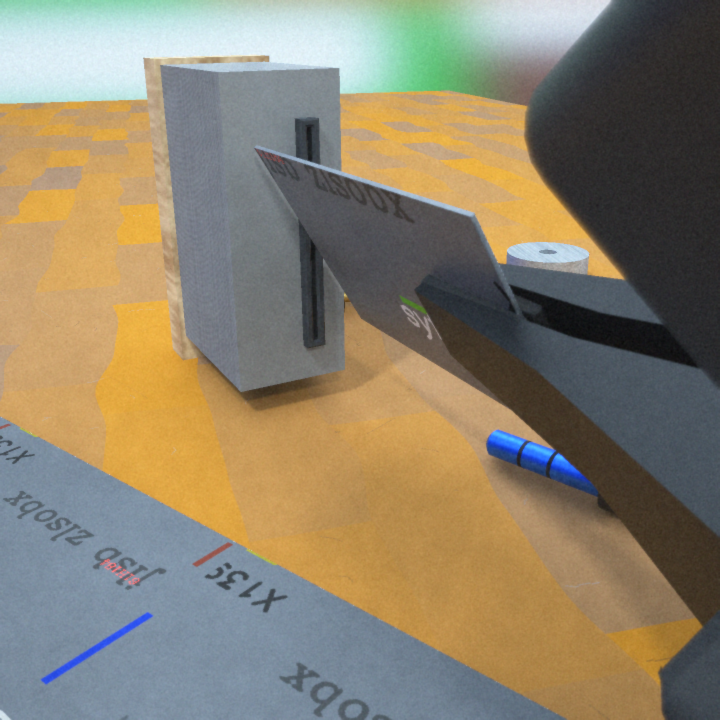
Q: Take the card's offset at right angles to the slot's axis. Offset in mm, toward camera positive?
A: 1.5 mm

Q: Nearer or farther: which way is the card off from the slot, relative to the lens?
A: Nearer

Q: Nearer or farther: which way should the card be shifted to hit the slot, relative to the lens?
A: Farther

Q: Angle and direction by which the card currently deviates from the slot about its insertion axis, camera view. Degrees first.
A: 31° counterclockwise
